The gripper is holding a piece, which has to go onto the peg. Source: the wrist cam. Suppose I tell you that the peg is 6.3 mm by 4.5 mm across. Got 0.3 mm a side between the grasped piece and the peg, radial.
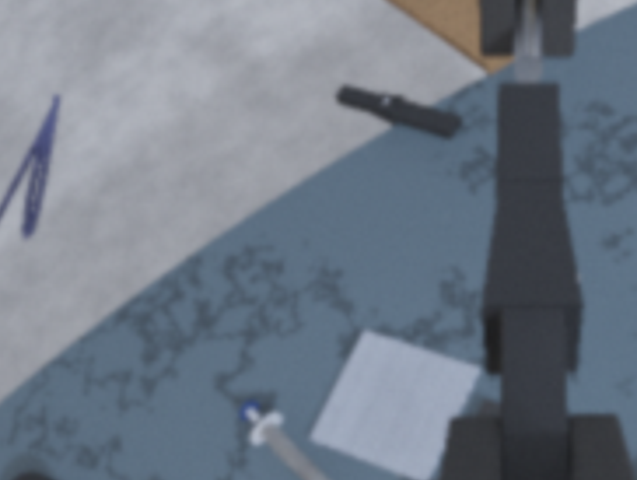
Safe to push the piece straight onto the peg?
Yes. It's lined up and straight, so push it straight on.
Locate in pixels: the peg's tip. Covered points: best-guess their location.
(528, 69)
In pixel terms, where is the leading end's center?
(528, 107)
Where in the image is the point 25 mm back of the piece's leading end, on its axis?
(529, 223)
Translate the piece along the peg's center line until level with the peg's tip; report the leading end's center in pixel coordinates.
(528, 69)
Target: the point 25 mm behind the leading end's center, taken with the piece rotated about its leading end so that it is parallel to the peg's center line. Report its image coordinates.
(529, 223)
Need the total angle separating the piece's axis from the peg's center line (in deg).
0
